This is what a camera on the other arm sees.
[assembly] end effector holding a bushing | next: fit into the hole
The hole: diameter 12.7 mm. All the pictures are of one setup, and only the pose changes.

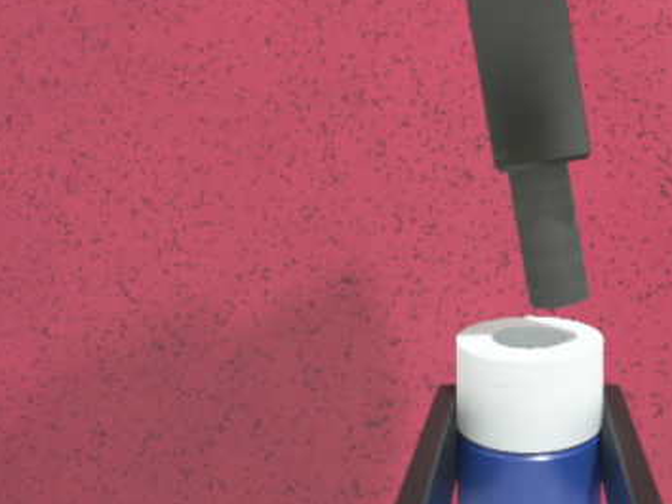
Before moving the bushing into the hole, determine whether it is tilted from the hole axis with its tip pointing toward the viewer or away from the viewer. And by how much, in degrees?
0°

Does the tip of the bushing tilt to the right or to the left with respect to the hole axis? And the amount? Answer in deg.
10° right

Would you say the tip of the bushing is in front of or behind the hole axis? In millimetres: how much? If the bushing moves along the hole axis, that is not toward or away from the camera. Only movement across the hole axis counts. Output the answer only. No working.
1.7 mm in front

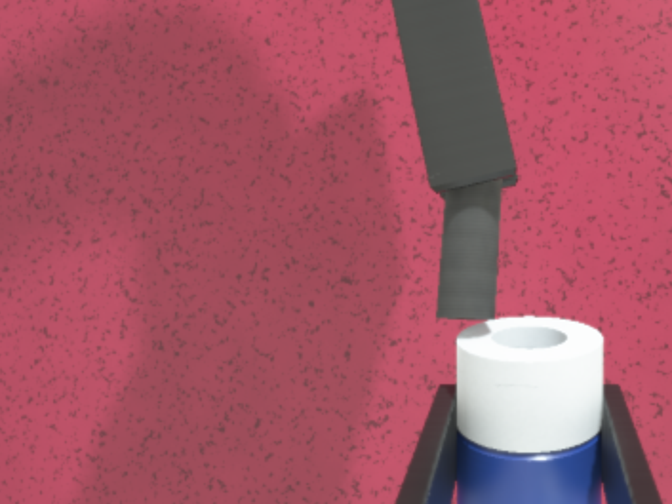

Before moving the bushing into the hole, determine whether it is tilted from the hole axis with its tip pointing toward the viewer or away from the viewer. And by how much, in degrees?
18° toward

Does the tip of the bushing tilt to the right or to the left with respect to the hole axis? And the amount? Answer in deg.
3° left

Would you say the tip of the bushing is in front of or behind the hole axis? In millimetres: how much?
2.3 mm behind

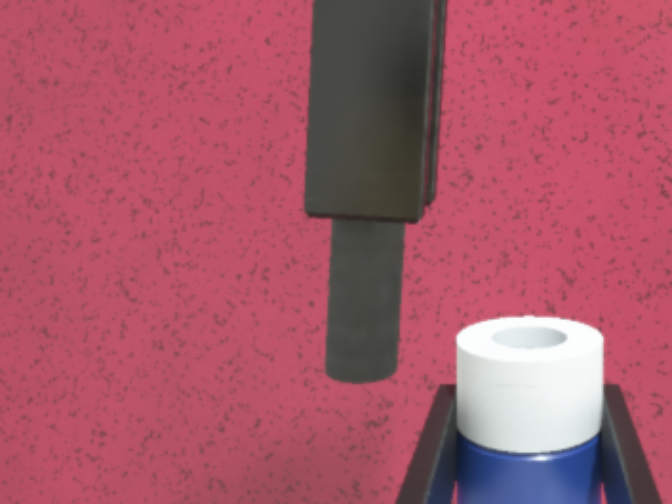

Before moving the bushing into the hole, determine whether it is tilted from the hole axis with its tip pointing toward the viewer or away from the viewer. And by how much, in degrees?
3° away

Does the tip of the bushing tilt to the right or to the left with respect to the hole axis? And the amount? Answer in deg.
3° left

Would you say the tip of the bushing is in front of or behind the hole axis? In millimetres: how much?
15.1 mm in front

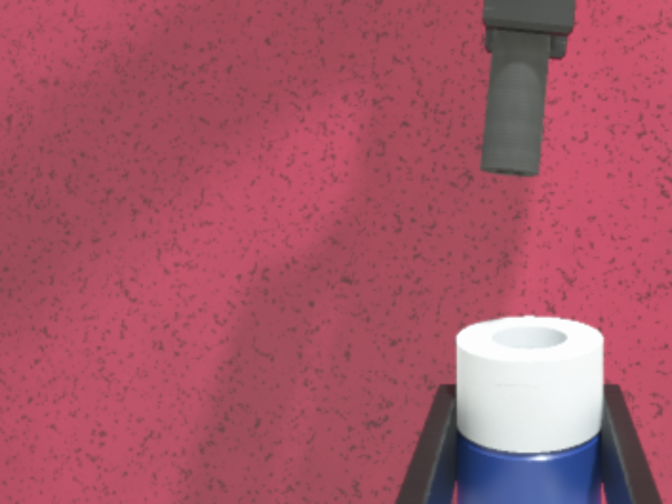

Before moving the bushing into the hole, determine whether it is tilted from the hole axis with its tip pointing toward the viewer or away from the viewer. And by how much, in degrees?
11° toward

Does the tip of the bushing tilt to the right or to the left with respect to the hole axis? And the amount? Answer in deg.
5° left

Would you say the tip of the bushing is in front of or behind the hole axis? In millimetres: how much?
1.4 mm behind

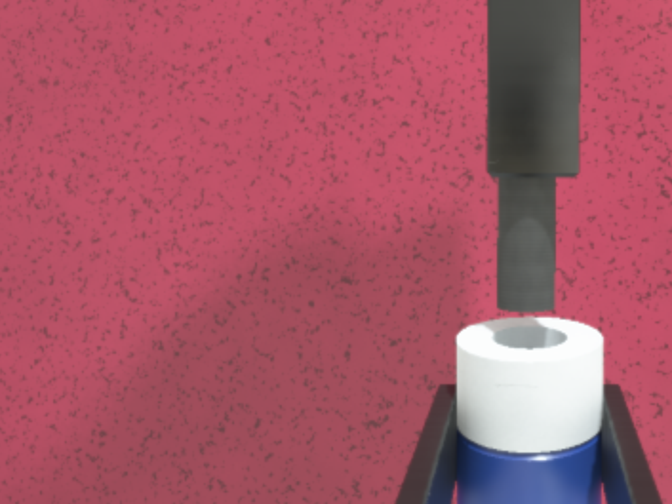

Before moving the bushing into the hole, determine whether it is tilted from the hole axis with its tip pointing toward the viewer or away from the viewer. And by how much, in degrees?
5° toward

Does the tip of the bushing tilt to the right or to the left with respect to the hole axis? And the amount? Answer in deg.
0°

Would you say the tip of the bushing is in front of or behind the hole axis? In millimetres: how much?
2.5 mm behind

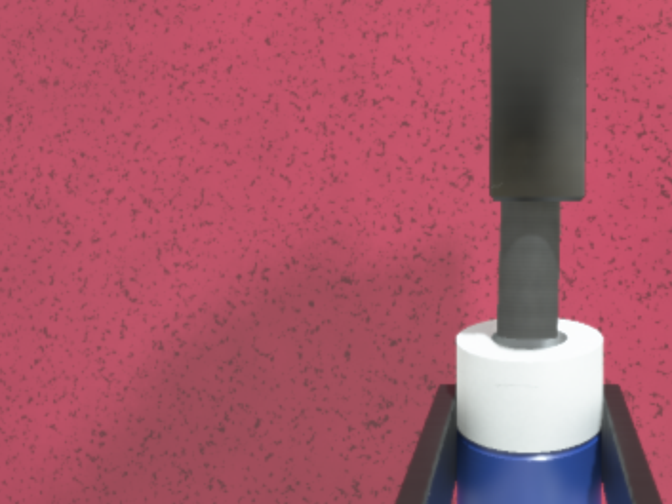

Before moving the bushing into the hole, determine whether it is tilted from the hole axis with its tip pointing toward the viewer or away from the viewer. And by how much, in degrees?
11° toward

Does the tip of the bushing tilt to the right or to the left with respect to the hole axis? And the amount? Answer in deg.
1° left

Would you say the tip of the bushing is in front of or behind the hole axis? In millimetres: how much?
3.5 mm in front
